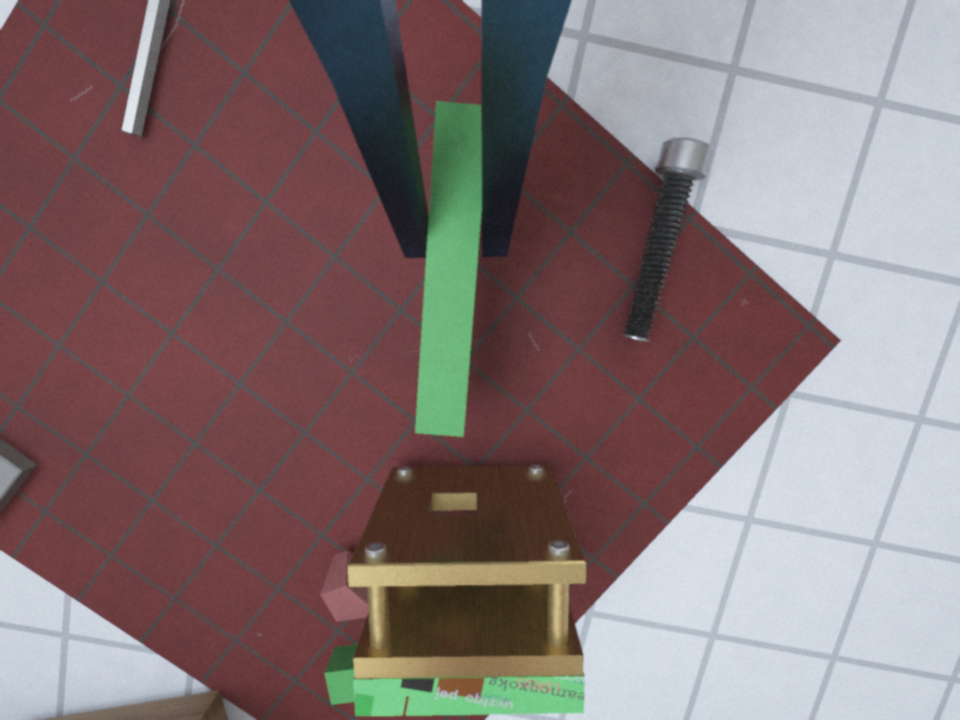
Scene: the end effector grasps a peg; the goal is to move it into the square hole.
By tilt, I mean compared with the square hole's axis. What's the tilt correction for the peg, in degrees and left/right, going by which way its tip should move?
5.4° right
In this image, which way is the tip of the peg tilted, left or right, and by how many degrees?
Left, 5.4 degrees
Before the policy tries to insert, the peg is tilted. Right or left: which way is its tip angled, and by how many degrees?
Left, 5.4 degrees
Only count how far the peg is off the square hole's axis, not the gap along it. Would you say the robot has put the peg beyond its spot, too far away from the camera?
Yes
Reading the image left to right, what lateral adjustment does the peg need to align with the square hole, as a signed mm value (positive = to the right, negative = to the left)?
+3 mm
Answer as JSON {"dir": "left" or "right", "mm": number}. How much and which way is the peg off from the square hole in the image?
{"dir": "left", "mm": 3}
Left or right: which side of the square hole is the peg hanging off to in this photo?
left
